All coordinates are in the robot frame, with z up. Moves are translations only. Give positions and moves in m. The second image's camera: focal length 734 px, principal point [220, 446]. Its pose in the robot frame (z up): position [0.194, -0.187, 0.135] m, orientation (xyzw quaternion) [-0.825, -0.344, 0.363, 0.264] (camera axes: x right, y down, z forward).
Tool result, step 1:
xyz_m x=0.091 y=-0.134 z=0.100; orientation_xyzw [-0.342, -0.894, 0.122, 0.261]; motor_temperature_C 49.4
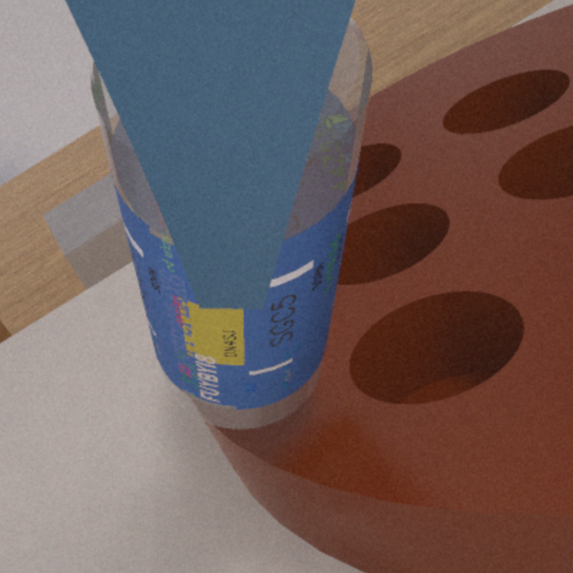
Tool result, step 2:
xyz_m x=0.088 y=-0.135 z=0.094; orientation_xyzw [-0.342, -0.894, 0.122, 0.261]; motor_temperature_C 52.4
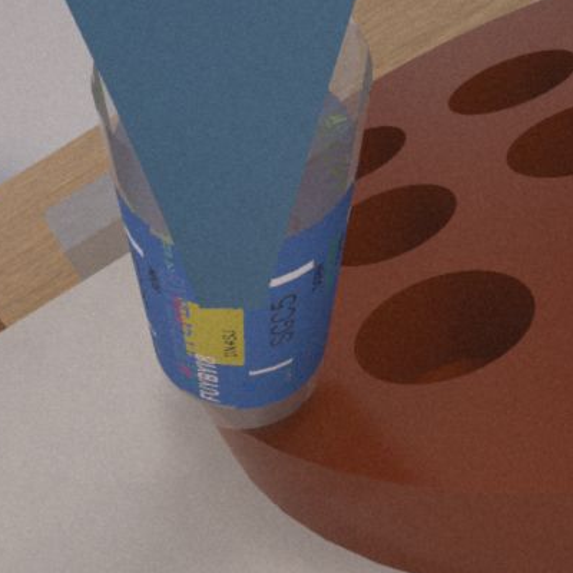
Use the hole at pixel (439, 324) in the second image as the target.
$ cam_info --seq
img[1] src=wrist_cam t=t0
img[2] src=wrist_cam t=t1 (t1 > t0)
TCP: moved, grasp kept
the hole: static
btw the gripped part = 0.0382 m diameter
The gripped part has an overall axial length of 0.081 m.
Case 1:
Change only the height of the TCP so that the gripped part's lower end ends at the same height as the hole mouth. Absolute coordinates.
x=0.088 y=-0.135 z=0.083
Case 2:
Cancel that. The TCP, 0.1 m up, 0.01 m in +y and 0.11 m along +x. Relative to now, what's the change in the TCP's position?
x=0.110 y=0.010 z=0.100
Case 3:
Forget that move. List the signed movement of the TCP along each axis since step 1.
x=-0.003 y=-0.001 z=-0.006
